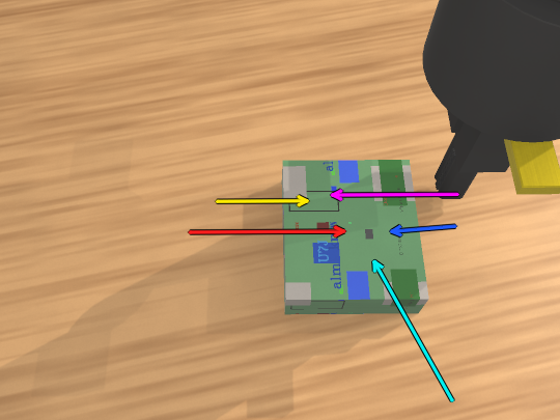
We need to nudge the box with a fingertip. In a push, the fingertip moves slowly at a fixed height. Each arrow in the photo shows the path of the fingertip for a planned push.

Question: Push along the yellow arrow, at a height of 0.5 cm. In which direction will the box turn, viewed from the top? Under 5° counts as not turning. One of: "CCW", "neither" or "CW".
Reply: CW
